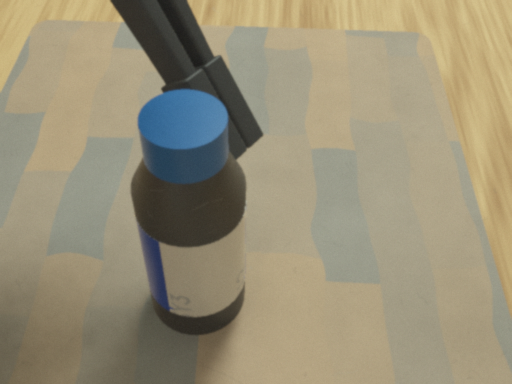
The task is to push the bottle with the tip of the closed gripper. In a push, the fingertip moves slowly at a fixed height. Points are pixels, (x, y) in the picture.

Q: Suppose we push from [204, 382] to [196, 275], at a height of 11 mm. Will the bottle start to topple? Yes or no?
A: No
